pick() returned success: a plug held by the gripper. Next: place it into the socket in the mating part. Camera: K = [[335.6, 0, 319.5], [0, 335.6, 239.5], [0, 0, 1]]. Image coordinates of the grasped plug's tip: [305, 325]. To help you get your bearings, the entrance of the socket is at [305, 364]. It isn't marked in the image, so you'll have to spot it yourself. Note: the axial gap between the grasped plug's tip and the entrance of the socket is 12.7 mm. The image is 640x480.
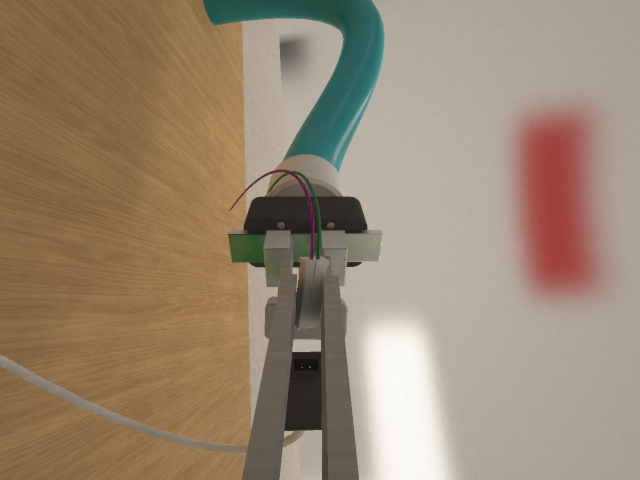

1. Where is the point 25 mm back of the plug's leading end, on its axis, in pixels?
[313, 267]
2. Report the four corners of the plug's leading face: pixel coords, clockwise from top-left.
[292, 323], [312, 320], [318, 327], [298, 329]
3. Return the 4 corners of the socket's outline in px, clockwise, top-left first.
[294, 359], [317, 358], [318, 370], [293, 370]
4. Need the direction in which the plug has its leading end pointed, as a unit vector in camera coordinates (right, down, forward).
[-0.13, 0.97, 0.22]
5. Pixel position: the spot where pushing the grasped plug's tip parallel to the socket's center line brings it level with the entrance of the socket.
[305, 349]
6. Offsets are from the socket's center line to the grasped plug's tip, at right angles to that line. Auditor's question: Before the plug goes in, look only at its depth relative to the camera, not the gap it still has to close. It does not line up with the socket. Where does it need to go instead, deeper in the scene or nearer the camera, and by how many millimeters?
Nearer the camera, 8.7 mm
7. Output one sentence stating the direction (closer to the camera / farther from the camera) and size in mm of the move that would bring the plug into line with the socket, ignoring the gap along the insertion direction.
Move it 8.7 mm closer to the camera.
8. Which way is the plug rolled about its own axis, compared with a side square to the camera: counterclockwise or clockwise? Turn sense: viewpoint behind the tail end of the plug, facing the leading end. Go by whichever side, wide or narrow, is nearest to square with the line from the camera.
Counterclockwise
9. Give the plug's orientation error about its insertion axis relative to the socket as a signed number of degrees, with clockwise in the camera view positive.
-26°
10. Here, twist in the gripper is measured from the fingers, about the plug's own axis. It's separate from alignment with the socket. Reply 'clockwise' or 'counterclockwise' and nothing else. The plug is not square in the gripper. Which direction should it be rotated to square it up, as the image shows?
clockwise
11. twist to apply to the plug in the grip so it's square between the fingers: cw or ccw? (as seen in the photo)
cw
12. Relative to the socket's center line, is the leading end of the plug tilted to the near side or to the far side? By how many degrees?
Near side, 12 degrees
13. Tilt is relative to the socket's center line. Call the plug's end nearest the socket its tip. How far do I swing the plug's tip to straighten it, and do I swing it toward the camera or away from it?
12°, away from the camera
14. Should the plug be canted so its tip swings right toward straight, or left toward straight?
Right
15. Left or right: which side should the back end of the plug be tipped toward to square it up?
Left
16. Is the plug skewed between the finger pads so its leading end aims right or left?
Left
